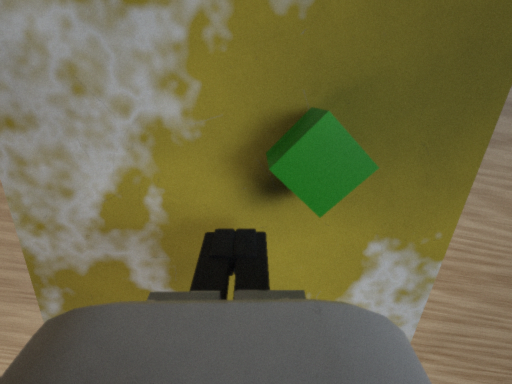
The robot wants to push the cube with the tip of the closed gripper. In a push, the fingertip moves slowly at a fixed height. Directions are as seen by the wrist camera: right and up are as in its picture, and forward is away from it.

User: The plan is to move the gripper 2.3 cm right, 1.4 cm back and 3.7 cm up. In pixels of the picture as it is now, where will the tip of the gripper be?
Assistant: (288, 158)

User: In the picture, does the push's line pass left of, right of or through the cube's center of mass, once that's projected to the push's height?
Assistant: Left of it

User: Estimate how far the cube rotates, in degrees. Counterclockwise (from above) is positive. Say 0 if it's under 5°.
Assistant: -14

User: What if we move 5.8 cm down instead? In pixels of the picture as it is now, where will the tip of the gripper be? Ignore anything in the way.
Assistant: (236, 358)

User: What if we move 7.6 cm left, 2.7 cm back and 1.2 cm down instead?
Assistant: (30, 283)
